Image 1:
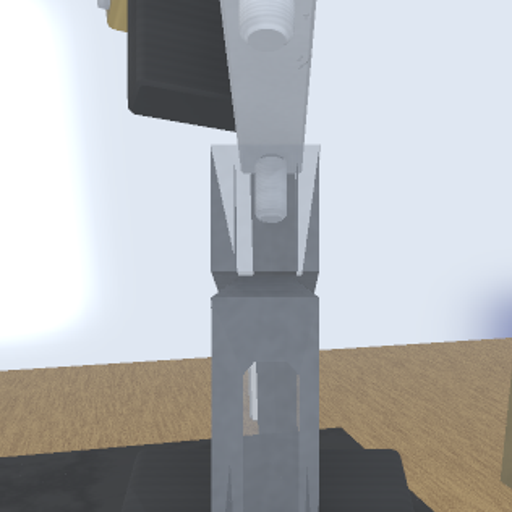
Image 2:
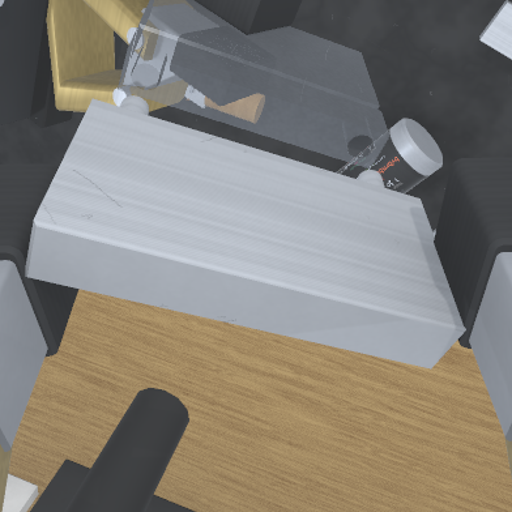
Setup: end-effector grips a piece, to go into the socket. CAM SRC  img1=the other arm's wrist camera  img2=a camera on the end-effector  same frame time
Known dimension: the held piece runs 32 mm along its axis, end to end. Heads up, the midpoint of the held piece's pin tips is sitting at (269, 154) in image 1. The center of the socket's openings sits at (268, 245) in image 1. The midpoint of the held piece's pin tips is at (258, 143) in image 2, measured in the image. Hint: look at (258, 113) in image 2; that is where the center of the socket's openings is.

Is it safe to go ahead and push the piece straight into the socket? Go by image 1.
Yes. It's lined up and straight, so guide it straight in.

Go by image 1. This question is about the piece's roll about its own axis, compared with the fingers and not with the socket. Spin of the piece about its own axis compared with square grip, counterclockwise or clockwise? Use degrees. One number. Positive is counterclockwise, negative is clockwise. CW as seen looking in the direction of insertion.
-21
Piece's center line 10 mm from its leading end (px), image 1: (269, 51)
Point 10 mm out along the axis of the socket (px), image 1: (268, 143)
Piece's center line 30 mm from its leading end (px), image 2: (257, 293)
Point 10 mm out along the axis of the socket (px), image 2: (257, 146)
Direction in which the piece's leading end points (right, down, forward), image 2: [-0.02, -0.60, 0.80]
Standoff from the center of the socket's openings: 9.0 mm
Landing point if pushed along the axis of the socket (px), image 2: (258, 113)
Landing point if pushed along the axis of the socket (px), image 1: (269, 245)
